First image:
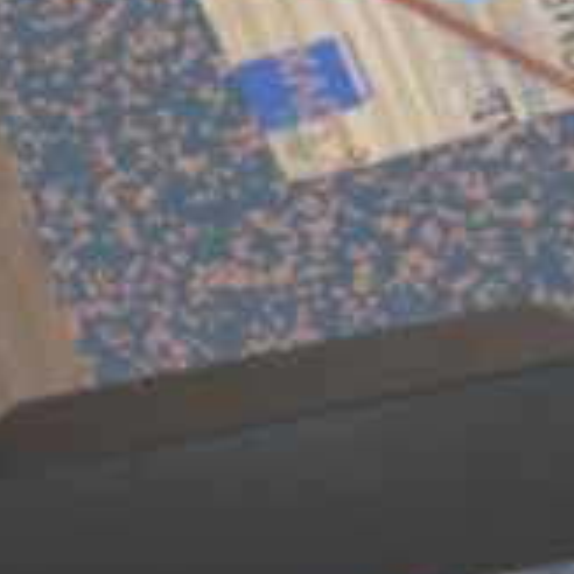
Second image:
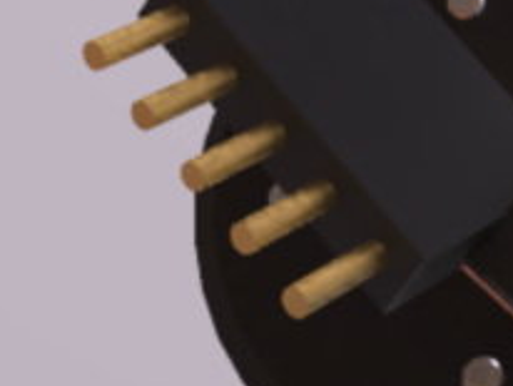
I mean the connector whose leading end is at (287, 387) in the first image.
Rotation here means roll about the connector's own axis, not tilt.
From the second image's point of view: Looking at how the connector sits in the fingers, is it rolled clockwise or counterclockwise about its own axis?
clockwise
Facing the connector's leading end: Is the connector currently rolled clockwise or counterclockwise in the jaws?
clockwise
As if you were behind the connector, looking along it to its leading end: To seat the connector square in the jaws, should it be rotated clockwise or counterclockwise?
clockwise
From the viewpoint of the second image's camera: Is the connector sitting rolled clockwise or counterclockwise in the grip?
clockwise
